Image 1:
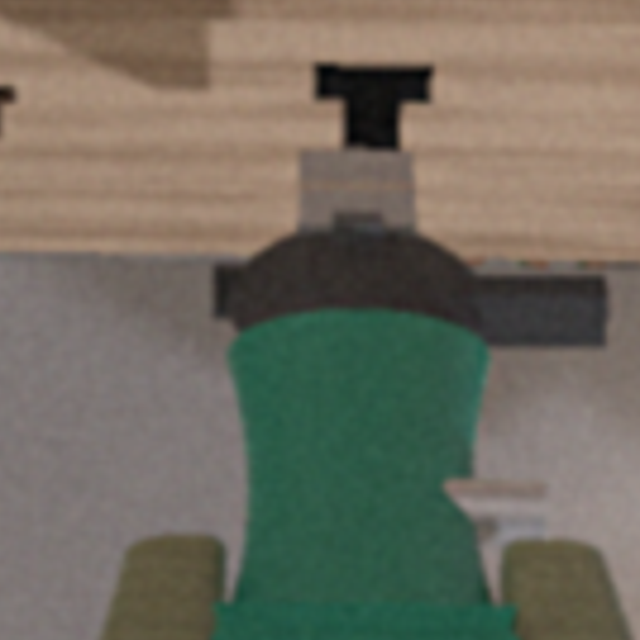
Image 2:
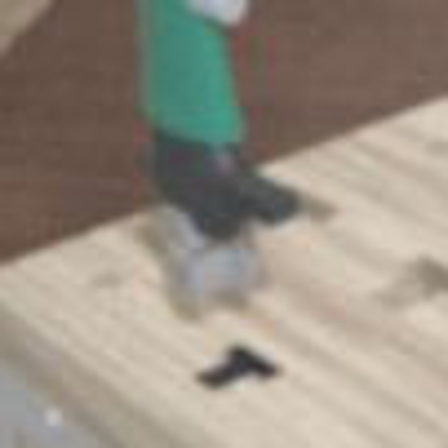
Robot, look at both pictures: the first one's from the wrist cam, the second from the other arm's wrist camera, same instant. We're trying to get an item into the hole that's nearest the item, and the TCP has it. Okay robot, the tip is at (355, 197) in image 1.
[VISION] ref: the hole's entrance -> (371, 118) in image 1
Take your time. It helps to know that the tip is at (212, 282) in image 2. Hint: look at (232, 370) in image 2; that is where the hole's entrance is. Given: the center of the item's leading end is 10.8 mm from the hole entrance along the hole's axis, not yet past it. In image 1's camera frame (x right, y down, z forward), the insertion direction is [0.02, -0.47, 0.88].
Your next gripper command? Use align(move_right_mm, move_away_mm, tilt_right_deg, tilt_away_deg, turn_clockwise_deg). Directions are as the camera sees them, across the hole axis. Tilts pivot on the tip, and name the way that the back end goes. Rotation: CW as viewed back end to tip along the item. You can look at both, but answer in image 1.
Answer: align(1.3, -0.8, 0, -3, 1)
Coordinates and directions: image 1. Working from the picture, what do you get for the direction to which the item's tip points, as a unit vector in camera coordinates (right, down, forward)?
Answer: [0.02, -0.51, 0.86]
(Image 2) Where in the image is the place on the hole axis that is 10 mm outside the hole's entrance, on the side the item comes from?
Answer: (226, 290)
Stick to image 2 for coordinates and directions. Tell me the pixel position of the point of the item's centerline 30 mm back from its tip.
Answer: (180, 26)
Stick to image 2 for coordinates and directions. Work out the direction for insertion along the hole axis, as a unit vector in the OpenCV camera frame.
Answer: [0.04, 0.93, 0.37]
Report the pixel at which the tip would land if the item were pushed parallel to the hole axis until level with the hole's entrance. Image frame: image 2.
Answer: (219, 369)
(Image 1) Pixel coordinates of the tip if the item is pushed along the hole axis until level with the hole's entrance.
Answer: (353, 129)
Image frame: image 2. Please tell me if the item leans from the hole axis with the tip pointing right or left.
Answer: right
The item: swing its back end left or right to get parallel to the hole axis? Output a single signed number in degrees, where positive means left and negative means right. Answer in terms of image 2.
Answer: -2
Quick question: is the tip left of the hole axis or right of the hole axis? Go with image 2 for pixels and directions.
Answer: left
